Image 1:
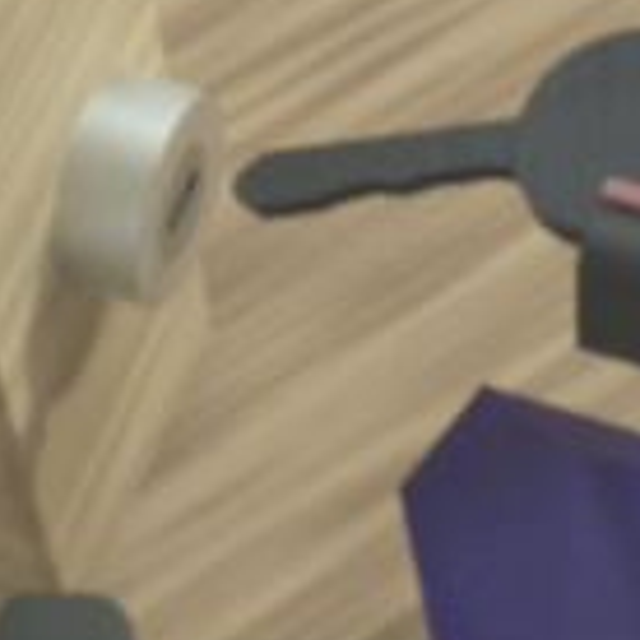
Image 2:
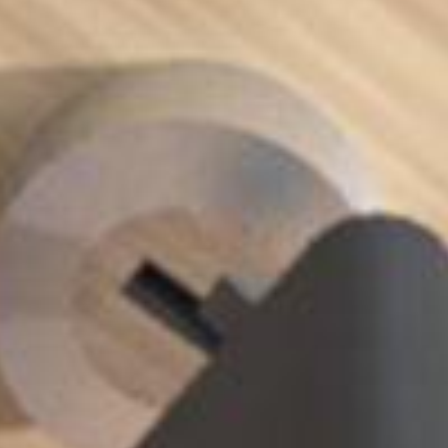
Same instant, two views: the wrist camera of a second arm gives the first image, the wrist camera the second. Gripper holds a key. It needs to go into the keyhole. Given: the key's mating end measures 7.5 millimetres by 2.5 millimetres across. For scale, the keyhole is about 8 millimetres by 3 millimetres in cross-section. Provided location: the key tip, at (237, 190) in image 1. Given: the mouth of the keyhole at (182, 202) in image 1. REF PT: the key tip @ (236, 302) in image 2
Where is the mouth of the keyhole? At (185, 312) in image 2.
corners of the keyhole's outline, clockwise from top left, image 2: (146, 255), (253, 333), (222, 368), (116, 292)
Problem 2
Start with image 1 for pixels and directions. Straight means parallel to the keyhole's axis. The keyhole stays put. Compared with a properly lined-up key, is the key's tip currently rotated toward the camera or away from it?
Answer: The tip is rotated 6° away from the camera.
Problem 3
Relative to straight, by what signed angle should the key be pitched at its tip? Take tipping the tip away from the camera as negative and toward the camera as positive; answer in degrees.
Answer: +6°
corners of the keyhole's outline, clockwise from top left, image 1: (195, 165), (197, 182), (169, 239), (166, 223)
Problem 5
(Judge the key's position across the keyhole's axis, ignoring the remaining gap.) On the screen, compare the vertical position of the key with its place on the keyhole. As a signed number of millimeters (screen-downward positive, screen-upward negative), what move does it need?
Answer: +3 mm
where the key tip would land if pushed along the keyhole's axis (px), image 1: (178, 172)
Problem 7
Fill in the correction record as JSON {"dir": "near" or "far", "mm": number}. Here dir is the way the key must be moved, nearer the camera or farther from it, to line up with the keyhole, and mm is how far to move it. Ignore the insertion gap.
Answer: {"dir": "far", "mm": 4}
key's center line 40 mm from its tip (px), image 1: (601, 142)
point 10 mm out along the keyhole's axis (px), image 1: (268, 228)
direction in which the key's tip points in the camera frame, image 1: [-0.95, 0.07, 0.29]
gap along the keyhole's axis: 7 mm
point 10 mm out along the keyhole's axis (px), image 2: (177, 389)
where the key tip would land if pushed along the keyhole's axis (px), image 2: (239, 253)
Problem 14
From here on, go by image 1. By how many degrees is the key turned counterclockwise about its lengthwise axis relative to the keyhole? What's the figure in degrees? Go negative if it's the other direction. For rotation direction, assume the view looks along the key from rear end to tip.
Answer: 0
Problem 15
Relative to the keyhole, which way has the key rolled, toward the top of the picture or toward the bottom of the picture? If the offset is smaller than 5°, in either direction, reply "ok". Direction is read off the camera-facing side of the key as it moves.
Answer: ok
